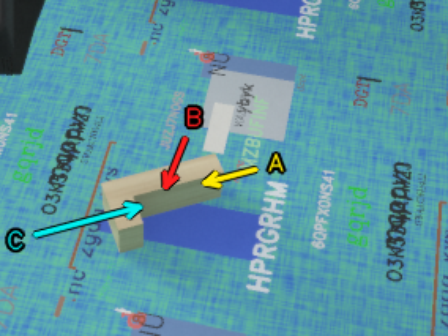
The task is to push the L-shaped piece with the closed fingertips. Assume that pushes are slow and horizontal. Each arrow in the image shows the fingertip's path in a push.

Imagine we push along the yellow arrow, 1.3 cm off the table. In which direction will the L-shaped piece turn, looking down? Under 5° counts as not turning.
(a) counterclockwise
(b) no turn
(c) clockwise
b
